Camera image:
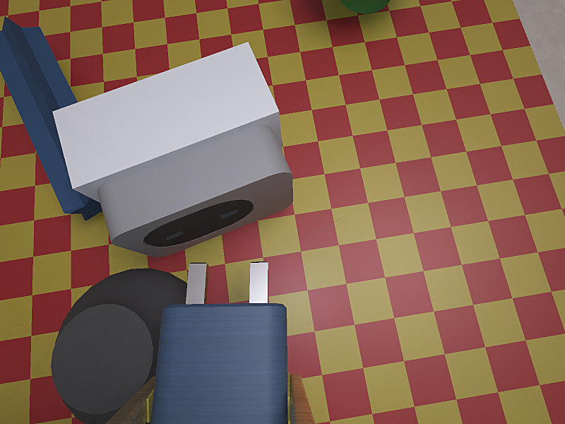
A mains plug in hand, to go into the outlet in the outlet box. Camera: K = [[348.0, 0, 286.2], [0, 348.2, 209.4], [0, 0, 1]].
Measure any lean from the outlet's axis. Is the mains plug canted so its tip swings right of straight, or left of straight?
Right
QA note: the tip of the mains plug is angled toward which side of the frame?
Right
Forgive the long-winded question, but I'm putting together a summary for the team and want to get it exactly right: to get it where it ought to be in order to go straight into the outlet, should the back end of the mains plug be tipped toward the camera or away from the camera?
Away
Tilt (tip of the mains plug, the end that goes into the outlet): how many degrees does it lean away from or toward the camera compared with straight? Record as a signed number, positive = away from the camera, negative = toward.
2.7°
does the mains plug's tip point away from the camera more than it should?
yes
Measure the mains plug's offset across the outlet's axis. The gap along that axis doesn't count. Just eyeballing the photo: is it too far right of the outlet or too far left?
It's too far right.
